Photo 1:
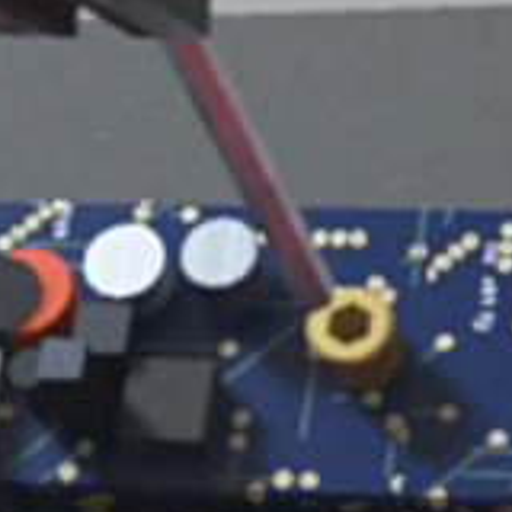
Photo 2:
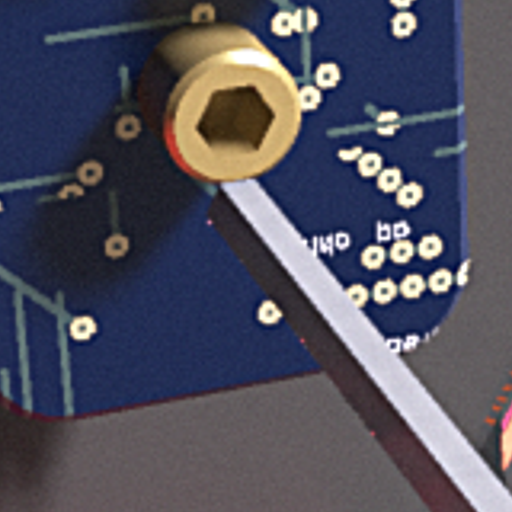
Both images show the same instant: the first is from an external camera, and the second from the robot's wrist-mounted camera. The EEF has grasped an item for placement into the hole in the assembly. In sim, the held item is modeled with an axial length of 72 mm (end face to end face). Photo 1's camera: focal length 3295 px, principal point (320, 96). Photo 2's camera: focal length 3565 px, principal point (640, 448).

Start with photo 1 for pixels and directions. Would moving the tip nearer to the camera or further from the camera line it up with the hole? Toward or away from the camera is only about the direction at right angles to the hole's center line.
Further

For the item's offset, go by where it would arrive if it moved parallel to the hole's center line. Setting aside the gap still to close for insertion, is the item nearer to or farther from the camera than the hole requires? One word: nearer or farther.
nearer

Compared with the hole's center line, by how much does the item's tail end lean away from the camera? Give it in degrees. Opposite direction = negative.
-1

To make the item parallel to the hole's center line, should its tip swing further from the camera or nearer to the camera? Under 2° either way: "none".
none

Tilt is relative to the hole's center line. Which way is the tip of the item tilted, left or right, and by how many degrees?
Right, 3 degrees

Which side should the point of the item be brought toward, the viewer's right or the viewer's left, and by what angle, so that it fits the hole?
The viewer's left, 3°
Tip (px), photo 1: (317, 296)
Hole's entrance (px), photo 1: (349, 323)
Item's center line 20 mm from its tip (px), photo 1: (249, 164)
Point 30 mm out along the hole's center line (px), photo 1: (269, 118)
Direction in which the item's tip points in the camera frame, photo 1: [0.24, 0.51, 0.83]
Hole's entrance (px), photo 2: (235, 121)
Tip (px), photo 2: (237, 207)
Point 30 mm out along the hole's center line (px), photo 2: (460, 380)
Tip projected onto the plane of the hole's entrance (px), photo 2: (173, 129)
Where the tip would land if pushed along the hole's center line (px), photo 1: (342, 359)
